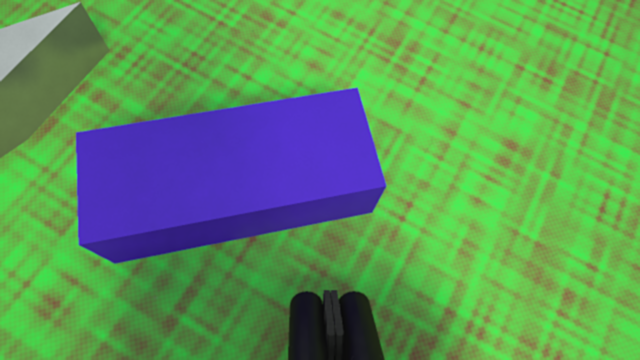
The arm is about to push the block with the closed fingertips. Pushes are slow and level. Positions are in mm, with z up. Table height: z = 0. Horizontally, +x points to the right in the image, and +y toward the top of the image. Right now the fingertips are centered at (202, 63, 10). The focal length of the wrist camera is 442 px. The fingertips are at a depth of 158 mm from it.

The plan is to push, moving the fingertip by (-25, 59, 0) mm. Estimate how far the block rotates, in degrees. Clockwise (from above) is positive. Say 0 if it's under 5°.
-24
